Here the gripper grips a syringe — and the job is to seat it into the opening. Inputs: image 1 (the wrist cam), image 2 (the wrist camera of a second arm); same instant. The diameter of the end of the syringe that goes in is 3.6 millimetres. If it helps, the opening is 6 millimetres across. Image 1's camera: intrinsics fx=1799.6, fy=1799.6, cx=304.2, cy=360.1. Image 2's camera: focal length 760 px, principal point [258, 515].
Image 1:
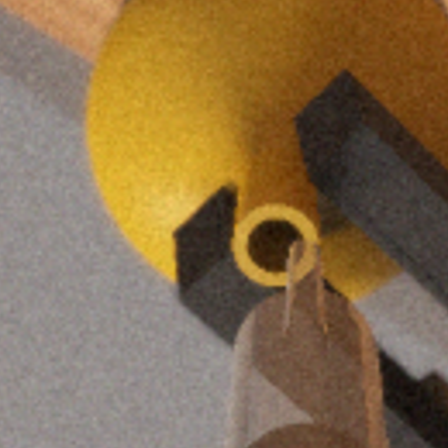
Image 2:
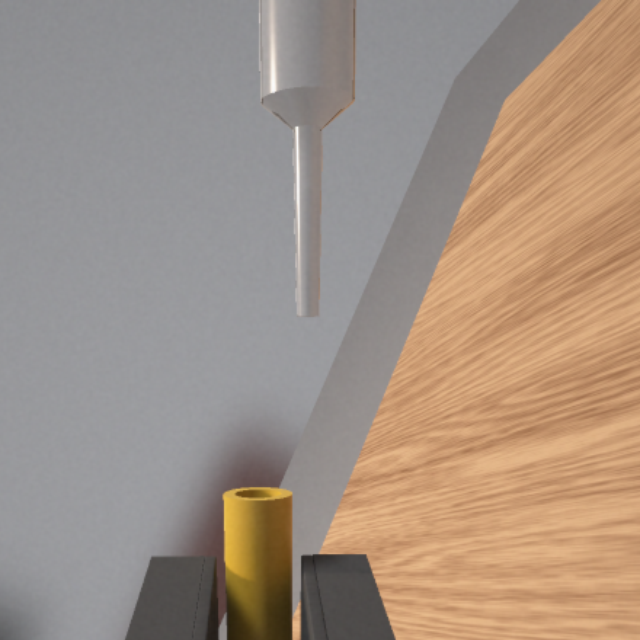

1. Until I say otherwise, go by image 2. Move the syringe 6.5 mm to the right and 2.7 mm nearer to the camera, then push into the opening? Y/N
No. That move goes the wrong way. Move the syringe 6.5 mm to the left and 2.7 mm nearer to the camera. Then guide it straight in.
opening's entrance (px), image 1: [275, 245]
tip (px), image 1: [304, 253]
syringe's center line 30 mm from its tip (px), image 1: [306, 381]
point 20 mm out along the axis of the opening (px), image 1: [272, 312]
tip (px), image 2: [308, 316]
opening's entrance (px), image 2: [257, 493]
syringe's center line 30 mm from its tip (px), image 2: [307, 51]
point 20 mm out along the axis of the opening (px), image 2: [255, 334]
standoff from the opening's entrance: 22.1 mm
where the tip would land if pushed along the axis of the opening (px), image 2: [307, 489]
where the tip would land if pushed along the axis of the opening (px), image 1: [304, 186]
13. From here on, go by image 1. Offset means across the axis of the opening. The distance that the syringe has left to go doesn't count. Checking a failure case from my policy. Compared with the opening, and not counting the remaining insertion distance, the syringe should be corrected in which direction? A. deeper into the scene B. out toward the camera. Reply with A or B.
A
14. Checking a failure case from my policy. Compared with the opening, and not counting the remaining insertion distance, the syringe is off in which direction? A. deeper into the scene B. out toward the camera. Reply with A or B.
B
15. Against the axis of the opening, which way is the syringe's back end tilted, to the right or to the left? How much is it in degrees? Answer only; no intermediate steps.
0°
